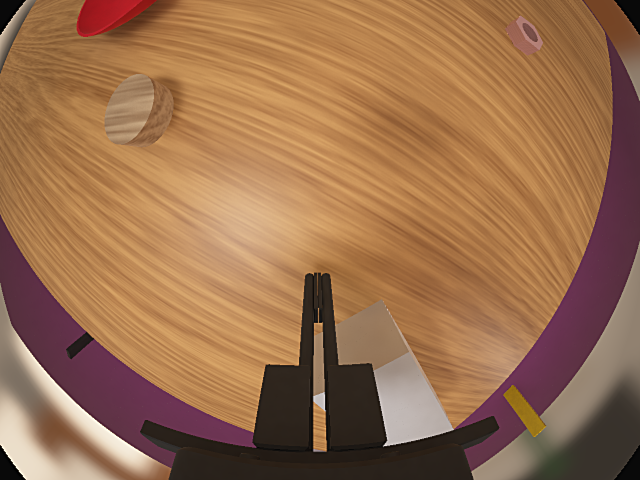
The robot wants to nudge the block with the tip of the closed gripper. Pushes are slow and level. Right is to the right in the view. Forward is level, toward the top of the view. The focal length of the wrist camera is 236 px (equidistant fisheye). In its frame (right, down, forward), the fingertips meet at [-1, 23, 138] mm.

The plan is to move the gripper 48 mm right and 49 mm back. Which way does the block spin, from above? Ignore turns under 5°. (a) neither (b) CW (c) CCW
b
